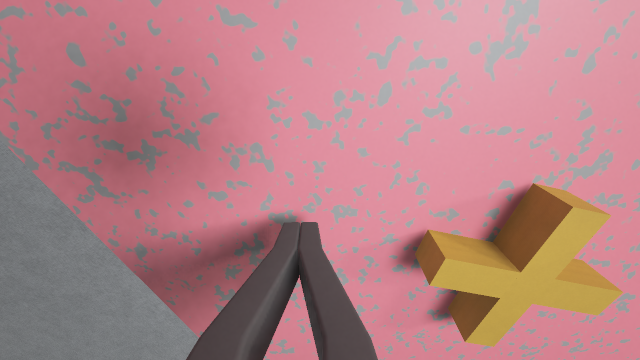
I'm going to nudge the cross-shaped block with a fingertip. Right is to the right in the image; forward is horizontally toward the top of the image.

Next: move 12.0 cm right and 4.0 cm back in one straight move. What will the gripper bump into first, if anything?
The cross-shaped block
